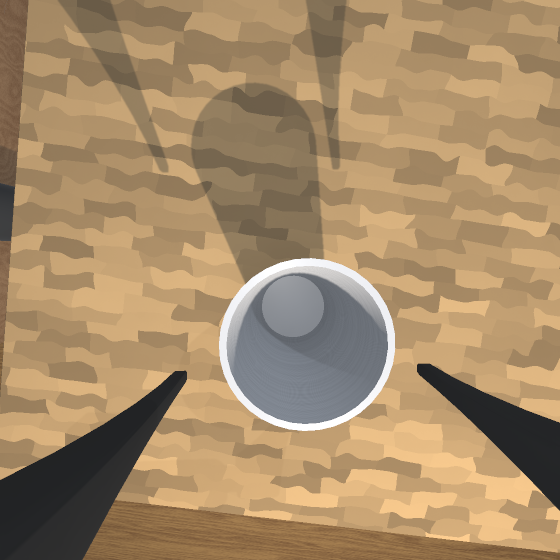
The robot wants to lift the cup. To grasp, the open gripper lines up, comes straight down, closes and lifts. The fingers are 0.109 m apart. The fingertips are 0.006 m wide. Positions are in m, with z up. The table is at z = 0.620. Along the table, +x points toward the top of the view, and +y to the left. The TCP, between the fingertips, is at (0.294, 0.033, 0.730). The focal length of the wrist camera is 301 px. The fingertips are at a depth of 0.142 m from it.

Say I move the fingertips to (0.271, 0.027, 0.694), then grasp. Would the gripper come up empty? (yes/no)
yes

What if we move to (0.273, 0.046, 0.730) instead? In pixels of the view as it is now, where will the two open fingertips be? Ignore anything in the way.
(160, 417) and (388, 410)

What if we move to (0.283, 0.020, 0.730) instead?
(214, 397) and (442, 390)
